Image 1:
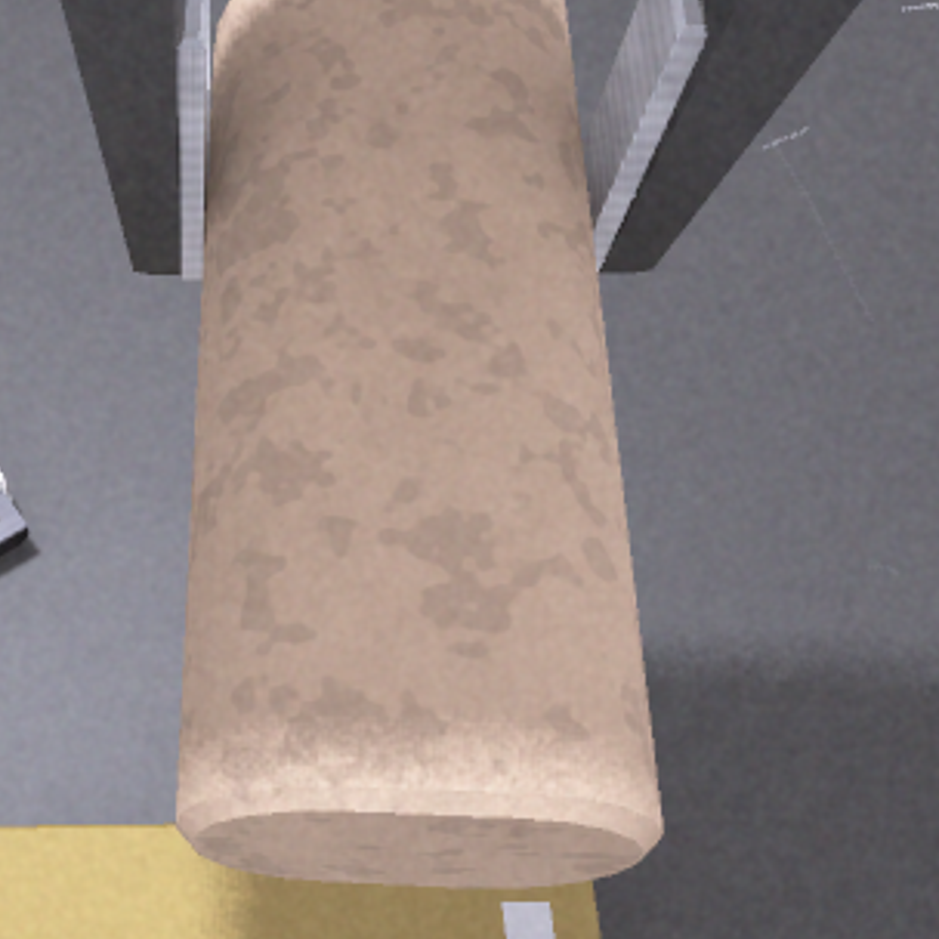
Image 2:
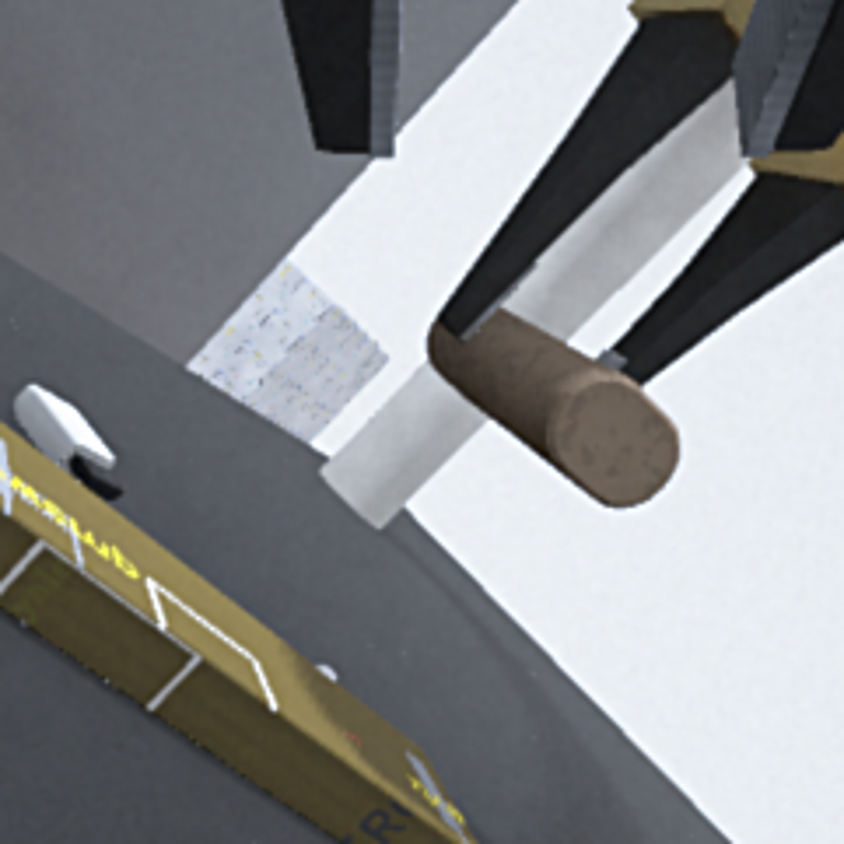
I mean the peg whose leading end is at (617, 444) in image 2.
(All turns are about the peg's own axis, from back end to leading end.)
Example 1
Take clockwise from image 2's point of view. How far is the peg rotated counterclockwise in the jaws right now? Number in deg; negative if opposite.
2
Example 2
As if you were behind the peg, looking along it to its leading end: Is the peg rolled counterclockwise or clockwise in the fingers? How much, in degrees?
Clockwise, 2 degrees
